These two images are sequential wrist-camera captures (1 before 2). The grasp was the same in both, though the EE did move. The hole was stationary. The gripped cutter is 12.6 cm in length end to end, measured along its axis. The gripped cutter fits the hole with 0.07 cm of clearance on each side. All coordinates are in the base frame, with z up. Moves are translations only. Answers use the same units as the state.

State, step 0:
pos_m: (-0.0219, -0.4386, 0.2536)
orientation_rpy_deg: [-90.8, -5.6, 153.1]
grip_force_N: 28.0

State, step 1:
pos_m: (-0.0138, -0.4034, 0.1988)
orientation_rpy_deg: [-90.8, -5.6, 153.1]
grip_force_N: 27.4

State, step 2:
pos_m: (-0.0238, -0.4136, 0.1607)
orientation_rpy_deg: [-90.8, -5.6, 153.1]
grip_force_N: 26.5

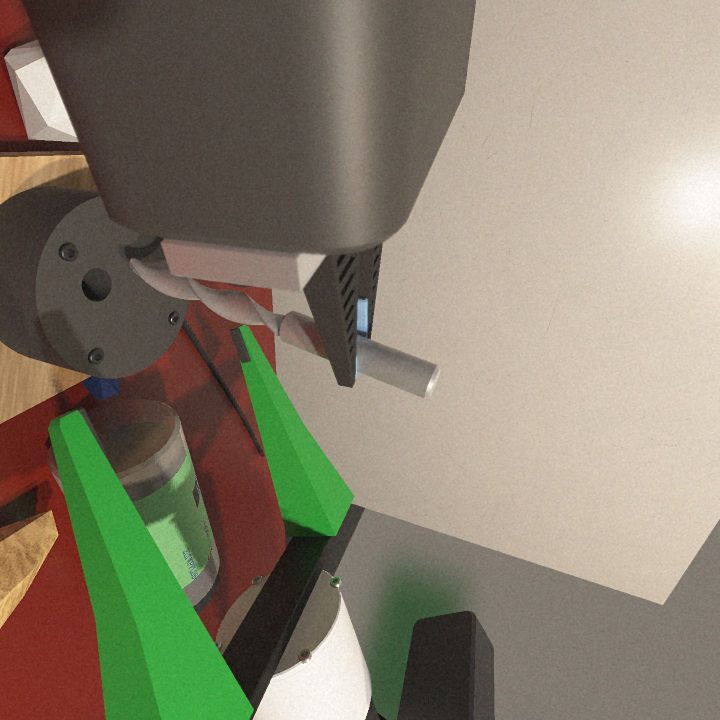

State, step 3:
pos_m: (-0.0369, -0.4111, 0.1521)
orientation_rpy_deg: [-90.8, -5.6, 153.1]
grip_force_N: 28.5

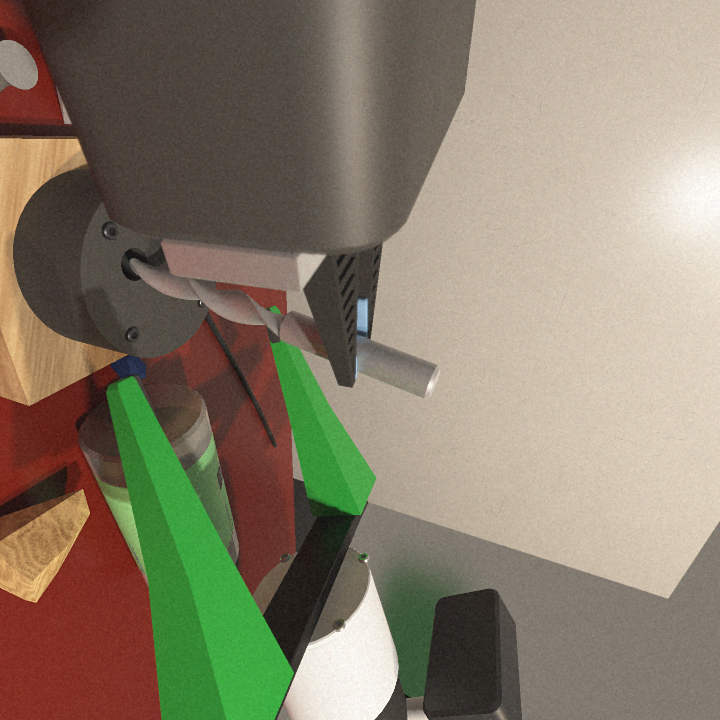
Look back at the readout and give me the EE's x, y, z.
(-0.0369, -0.4111, 0.1521)
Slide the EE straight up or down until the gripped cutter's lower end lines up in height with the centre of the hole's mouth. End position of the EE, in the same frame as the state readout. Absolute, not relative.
(-0.0369, -0.4111, 0.1505)
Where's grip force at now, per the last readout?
28.5 N
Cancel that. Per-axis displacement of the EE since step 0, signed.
(-0.0150, 0.0275, -0.1015)
